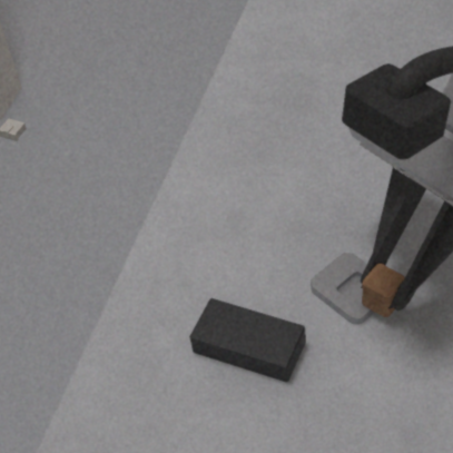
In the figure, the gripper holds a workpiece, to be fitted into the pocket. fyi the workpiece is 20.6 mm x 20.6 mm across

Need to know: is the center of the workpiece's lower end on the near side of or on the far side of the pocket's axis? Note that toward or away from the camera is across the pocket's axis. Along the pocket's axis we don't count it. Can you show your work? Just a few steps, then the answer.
Bottom at (382, 301), pocket at (357, 288)
Gap along the axis ≈ 0.1 mm
Pushed straight in, it lands at (382, 301)
Its miss has a component of 11.3 px to the near side
Scale that way ≈ 1.26 px/mm
Offset = 11.3 / 1.26 = 9.0 mm
Final answer: near side
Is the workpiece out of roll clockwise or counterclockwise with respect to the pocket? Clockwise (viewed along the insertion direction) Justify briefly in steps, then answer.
Across its bottom, its midline runs from (369, 294) to (395, 308)
Matched to the pocket, that would run from (371, 292) to (393, 309)
So it's rolled about 9° counterclockwise
Final answer: counterclockwise
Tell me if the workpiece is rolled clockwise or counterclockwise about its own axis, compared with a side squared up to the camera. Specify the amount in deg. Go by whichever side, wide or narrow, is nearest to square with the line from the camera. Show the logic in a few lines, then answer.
Across its bottom, its midline runs from (369, 294) to (395, 308)
Square to the camera, that would run from (367, 299) to (397, 302)
So it's rolled about 30° clockwise
Final answer: clockwise, 30 degrees
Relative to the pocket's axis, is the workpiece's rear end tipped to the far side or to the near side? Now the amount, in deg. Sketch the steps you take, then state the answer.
Bottom at (382, 301)
20 mm back along its center line: (383, 282)
If it were straight, that would be at (383, 282)
The difference has a component of 0.0 px to the near side
At about 1.29 px/mm, that's 0.0 / 1.29 = 0.0 mm
Its rear end leans asin(0.0 / 20) = 0° that way
Final answer: 0 degrees
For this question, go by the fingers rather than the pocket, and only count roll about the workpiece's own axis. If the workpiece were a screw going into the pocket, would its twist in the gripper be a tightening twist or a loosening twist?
It would be a loosening twist of 9 degrees.
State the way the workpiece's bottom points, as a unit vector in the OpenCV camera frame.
[0.04, 0.65, 0.76]
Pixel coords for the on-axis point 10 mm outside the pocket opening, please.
(358, 279)
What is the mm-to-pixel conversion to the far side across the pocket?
1.2
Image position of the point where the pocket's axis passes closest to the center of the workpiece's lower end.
(357, 288)
